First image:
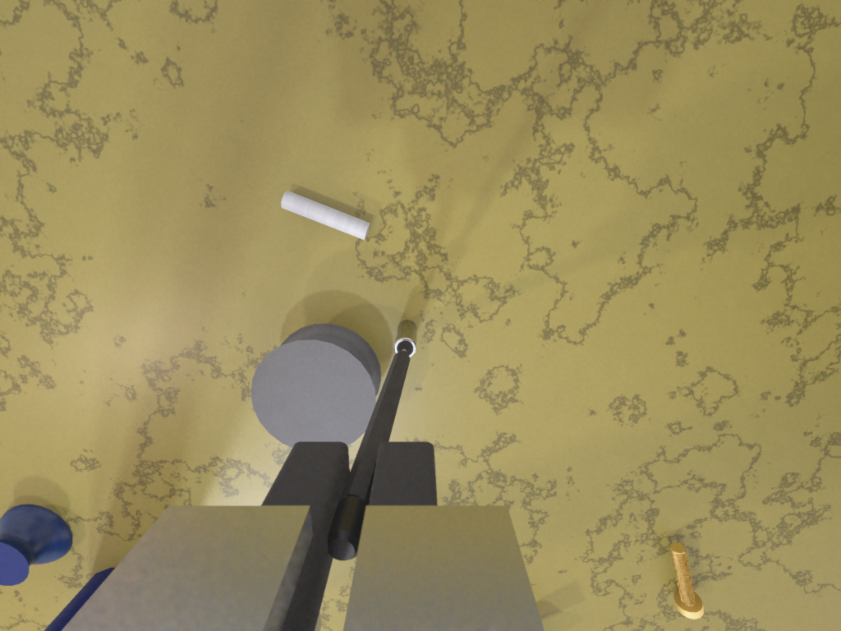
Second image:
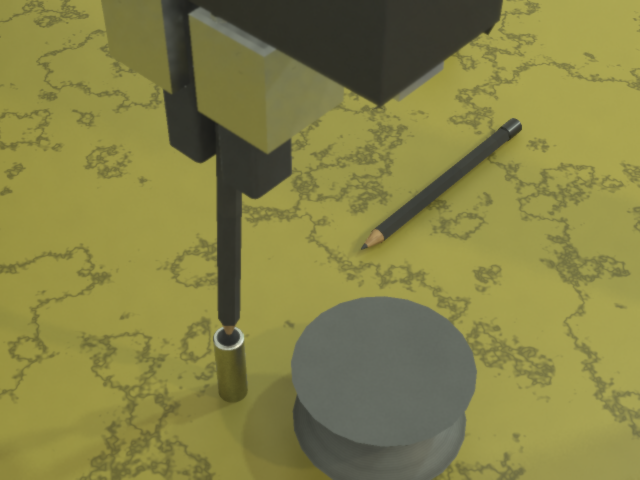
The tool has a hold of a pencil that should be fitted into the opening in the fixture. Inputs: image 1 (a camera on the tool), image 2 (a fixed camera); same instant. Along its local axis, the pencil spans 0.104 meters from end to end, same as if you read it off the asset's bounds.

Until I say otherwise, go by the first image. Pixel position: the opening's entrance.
(405, 348)
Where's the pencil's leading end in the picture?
(405, 349)
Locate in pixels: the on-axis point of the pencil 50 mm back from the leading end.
(387, 403)
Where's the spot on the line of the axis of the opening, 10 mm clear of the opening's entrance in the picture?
(404, 356)
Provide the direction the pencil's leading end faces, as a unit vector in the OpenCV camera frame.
[0.07, -0.27, 0.96]
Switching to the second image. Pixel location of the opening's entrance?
(228, 336)
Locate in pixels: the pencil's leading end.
(228, 336)
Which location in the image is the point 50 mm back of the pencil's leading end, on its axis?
(229, 235)
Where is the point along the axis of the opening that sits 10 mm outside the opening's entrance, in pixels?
(226, 317)
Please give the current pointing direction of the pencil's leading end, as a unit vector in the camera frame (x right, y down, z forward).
[-0.07, 0.66, 0.75]
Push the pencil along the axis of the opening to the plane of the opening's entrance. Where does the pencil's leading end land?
(228, 336)
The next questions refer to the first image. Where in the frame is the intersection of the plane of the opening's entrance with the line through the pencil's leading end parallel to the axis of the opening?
(405, 348)
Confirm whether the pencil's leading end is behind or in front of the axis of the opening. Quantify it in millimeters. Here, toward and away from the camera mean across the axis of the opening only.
Behind, 0.2 mm
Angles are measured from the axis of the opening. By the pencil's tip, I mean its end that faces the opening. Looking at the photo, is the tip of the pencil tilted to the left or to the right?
To the right.
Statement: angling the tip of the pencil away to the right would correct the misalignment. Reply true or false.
false
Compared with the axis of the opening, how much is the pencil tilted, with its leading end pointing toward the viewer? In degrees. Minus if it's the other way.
1
